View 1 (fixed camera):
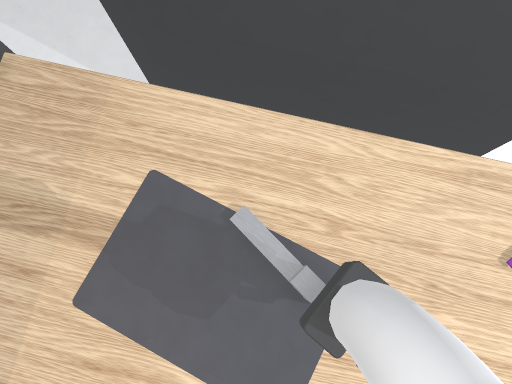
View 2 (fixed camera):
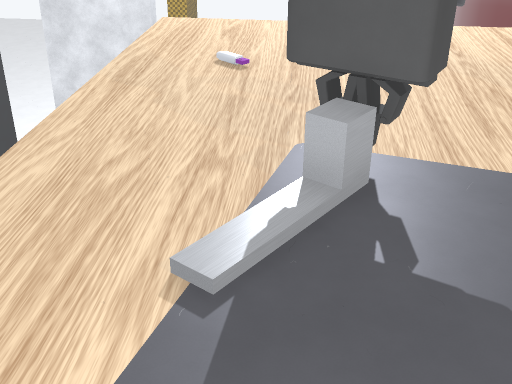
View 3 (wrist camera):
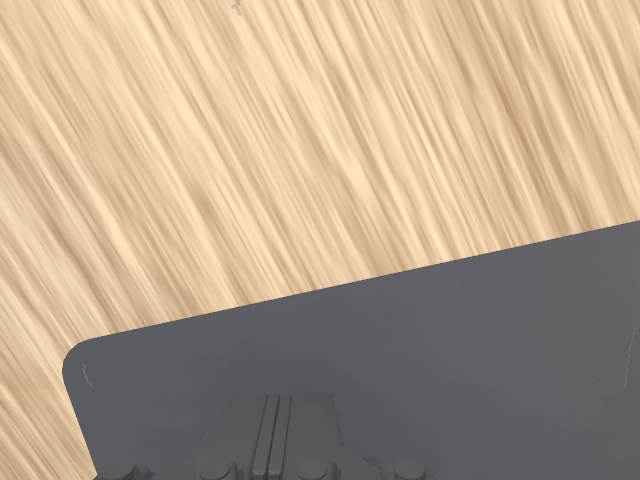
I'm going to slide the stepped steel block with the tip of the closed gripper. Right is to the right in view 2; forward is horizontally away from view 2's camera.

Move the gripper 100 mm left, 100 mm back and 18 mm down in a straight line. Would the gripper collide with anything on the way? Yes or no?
Yes
